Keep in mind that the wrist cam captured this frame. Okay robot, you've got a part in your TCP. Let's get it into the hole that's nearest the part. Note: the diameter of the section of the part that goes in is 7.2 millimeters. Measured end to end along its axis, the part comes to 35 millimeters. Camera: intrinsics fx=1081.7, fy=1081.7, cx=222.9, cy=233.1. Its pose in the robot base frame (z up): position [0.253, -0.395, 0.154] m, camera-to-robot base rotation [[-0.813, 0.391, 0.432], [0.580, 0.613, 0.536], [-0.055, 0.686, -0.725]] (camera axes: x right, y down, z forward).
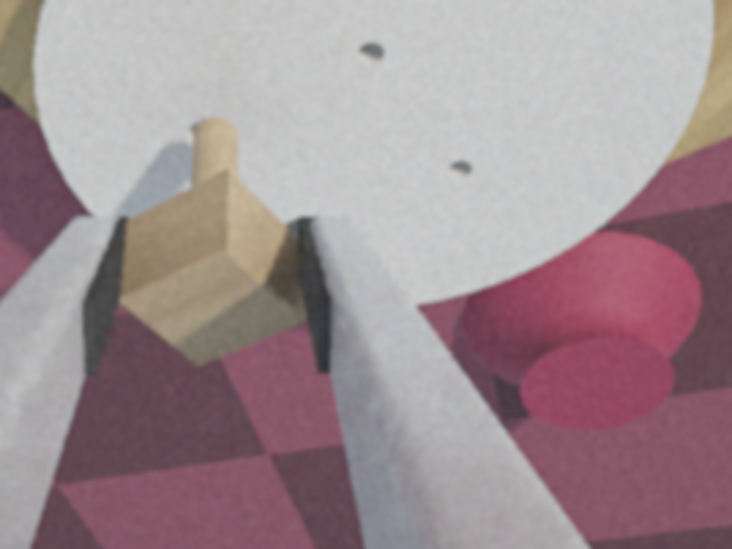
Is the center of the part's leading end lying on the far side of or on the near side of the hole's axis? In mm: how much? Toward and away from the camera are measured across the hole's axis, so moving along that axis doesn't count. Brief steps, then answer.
Tip at (215, 135), hole at (212, 137)
Gap along the axis ≈ 5.7 mm
Pushed straight in, it lands at (216, 110)
Its miss has a component of 27.2 px to the near side
Scale that way ≈ 4.76 px/mm
Offset = 27.2 / 4.76 = 5.7 mm
Answer: 5.7 mm to the near side
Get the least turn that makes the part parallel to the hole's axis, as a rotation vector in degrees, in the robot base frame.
[0, 0, 0]
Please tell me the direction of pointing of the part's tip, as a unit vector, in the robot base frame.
[0.00, -0.08, -1.00]
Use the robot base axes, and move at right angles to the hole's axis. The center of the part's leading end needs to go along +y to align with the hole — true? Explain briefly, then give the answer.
Move right ≈ -0.5 mm, along [-0.80, 0.60, -0.05]
Move to the far side ≈ 5.7 mm, along [0.60, 0.80, -0.06]
y: -0.5 × 0.6 + 5.7 × 0.8 = 4.3 mm
Answer: yes
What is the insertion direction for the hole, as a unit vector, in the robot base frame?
[0.00, -0.08, -1.00]
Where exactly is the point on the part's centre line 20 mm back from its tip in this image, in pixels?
(213, 231)
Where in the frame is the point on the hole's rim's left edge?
(186, 137)
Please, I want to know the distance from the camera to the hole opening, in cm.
17.4 cm
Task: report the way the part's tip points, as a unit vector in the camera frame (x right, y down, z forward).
[0.01, -0.73, 0.68]
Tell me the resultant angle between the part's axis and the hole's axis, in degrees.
0
